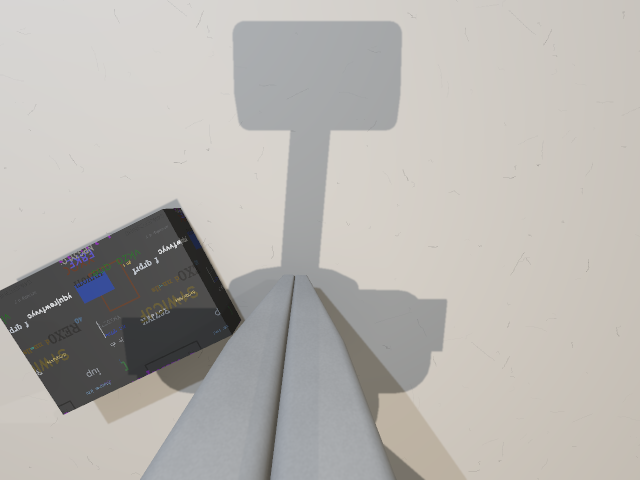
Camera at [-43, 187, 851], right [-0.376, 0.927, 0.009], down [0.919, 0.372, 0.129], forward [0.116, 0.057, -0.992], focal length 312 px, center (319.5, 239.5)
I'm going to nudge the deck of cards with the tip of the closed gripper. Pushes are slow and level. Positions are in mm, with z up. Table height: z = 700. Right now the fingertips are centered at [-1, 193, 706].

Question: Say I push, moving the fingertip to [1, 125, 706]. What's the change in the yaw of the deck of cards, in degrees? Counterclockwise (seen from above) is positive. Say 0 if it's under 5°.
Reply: 22
